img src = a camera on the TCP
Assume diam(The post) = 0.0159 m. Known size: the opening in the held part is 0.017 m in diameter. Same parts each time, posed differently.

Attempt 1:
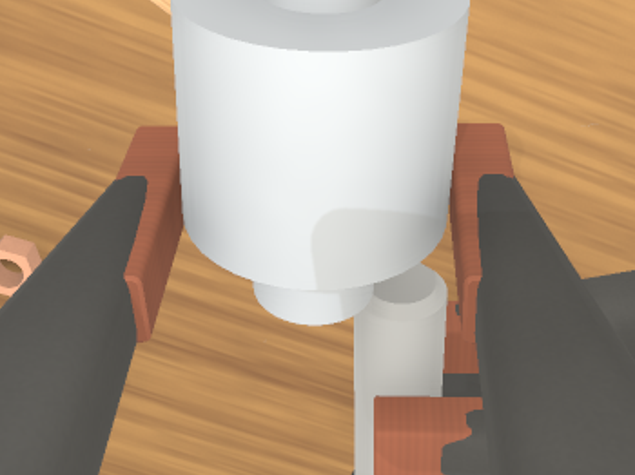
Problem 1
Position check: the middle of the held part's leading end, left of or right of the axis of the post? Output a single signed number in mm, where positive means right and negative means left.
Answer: -14.6

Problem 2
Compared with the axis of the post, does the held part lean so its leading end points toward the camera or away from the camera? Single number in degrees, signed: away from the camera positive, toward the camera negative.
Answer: -1

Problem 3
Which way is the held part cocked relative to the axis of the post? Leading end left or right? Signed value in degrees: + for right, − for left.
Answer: -3

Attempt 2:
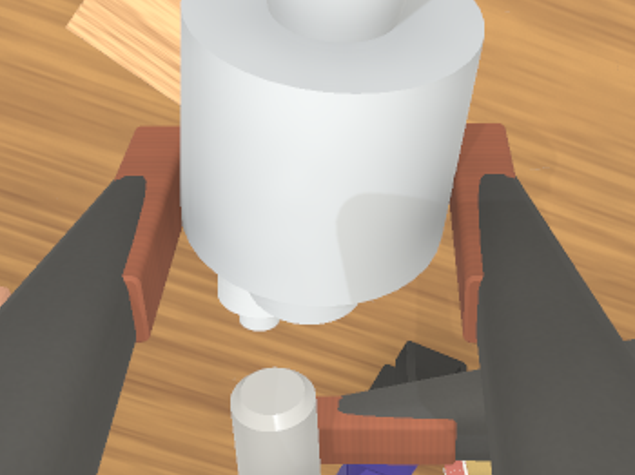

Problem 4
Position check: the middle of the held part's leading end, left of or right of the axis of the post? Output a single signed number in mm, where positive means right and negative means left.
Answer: +7.3

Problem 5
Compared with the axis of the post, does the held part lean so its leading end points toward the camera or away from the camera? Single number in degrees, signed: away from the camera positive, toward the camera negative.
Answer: +7

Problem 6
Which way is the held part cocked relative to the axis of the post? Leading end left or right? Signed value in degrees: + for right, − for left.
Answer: -7

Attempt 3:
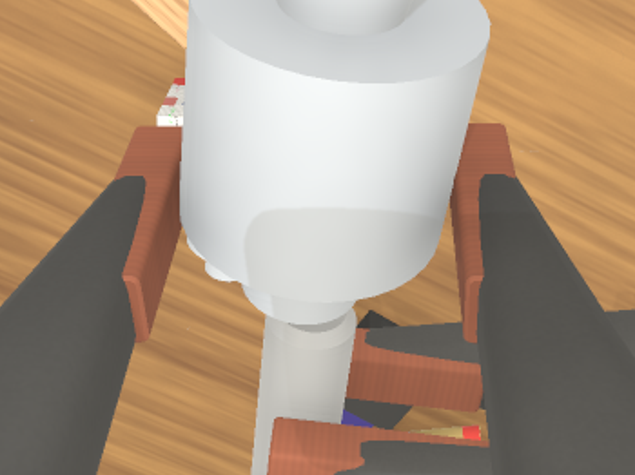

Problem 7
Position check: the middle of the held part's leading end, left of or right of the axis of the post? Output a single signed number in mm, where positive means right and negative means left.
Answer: -2.6

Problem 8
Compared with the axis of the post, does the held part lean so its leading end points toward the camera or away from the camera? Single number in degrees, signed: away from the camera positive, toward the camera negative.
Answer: +3

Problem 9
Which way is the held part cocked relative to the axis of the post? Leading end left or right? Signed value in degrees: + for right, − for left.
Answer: -1

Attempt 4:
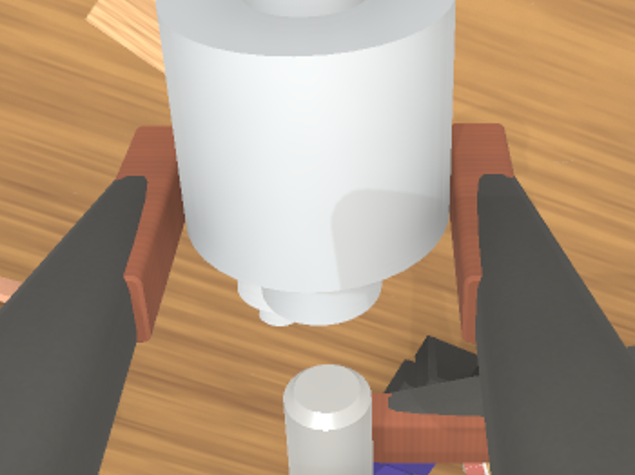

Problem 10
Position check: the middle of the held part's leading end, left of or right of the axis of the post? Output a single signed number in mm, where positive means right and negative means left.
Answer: +0.1

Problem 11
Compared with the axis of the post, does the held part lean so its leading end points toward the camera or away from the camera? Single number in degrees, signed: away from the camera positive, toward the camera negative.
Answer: 0

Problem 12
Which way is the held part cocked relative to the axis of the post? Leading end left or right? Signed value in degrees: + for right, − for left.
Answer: 0

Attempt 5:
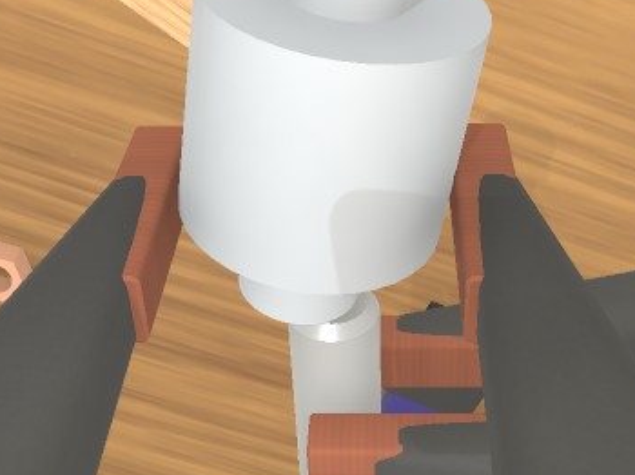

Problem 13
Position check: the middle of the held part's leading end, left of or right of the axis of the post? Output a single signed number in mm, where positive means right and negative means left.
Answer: -5.7

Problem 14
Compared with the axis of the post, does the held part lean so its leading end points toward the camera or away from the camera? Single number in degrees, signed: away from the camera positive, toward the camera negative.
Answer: +1

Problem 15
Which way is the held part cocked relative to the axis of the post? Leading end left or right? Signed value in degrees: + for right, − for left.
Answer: -10

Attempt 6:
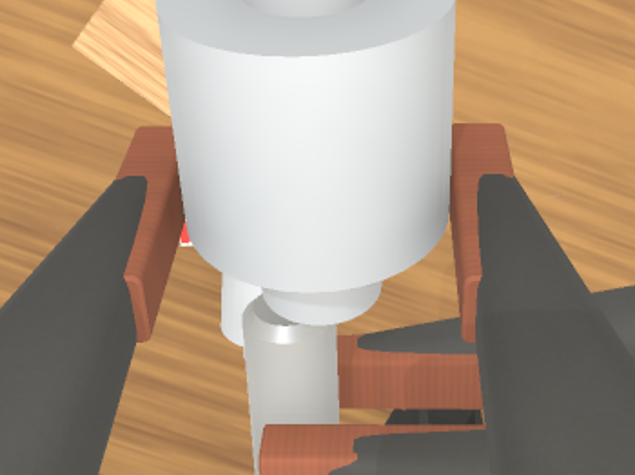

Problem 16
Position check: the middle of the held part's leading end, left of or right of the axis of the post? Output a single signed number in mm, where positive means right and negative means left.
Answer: +5.8

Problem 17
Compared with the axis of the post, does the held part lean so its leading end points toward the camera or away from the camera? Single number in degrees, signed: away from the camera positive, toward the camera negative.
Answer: +6

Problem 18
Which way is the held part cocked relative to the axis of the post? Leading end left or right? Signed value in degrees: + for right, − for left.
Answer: +1

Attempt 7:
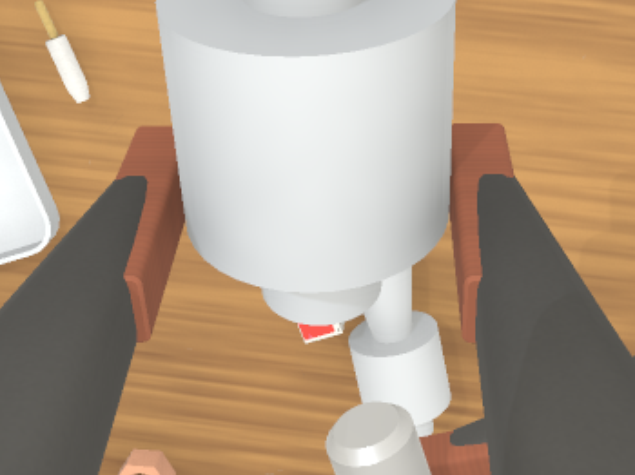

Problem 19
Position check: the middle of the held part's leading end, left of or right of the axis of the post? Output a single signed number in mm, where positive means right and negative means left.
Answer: +0.9

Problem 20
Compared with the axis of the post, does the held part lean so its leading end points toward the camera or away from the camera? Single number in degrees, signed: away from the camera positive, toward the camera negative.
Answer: +12

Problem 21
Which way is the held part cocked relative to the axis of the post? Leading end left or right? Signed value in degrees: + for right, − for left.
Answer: -13

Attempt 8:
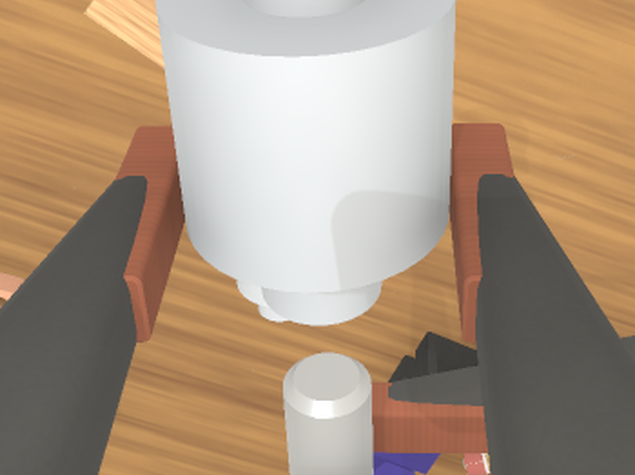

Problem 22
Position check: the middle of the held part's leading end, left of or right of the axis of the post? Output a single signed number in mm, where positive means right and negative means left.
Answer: 0.0

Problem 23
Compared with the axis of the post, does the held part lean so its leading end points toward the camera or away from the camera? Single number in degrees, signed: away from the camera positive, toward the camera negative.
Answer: 0

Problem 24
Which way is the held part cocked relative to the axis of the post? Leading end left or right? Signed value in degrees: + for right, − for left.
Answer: 0
